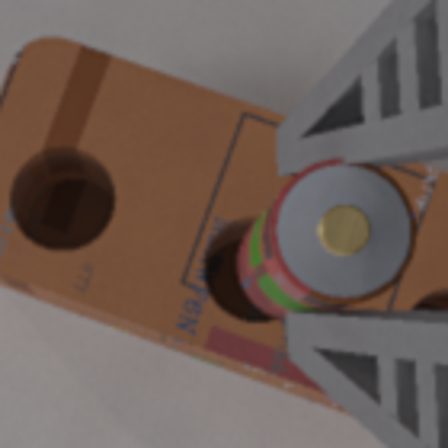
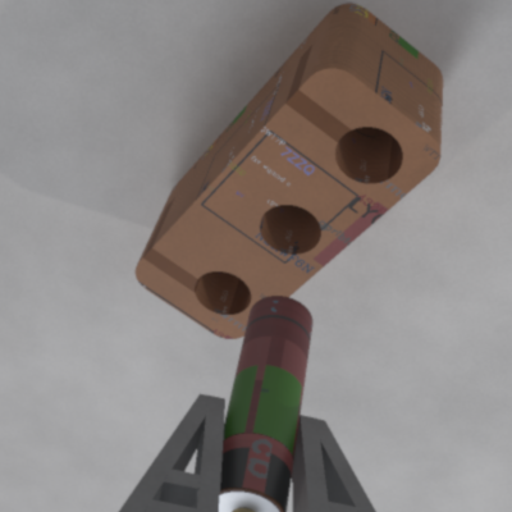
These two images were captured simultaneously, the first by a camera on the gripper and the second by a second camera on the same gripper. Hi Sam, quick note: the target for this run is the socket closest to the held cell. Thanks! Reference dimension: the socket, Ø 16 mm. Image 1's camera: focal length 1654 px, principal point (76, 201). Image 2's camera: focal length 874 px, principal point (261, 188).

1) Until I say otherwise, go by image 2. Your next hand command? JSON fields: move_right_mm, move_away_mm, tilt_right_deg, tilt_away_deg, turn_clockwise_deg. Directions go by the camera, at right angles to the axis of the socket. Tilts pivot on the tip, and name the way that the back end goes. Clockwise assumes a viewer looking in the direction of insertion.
{"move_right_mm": -3.0, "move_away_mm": 2.5, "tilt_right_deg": -2, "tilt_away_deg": 1, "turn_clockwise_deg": 0}
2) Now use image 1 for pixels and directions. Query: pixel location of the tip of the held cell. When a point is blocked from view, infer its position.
(294, 264)
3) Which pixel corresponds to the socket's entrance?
(256, 269)
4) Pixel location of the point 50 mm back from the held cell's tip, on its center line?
(343, 230)
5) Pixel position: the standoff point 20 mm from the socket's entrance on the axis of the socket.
(264, 255)
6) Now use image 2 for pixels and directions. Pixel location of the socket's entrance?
(290, 230)
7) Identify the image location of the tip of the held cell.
(281, 318)
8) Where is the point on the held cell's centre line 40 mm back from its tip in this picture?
(253, 467)
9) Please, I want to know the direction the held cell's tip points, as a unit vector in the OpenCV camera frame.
[0.14, -0.57, 0.81]
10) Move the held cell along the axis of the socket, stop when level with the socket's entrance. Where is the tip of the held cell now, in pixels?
(303, 225)
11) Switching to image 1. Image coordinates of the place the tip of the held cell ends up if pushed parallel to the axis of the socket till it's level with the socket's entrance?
(276, 287)
